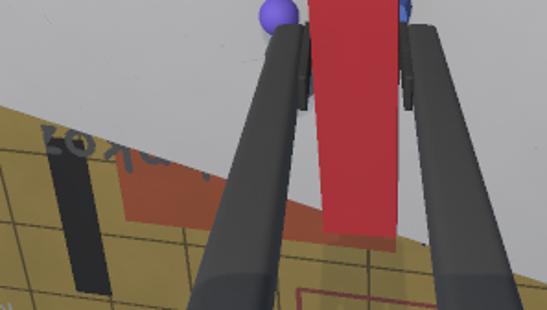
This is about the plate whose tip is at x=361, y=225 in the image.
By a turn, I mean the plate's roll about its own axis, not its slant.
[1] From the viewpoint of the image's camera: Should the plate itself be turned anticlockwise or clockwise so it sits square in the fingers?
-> anticlockwise
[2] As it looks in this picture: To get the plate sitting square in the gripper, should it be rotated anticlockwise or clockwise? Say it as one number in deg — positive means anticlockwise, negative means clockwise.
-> 6
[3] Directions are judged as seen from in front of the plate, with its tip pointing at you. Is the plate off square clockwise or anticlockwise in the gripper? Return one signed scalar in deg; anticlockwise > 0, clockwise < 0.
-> 6
